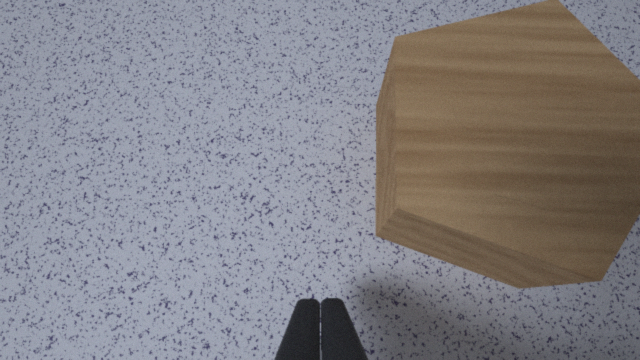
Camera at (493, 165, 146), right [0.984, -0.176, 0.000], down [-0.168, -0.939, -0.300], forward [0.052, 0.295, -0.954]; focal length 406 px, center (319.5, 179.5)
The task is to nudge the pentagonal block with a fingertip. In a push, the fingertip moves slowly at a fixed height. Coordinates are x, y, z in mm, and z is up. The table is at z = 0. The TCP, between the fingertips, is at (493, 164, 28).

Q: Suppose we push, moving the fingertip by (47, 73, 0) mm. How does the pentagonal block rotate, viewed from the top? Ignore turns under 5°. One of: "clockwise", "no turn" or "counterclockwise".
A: clockwise

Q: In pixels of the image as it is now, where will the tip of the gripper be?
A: (418, 60)

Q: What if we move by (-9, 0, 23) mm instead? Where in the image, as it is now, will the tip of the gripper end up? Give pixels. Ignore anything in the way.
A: (278, 320)
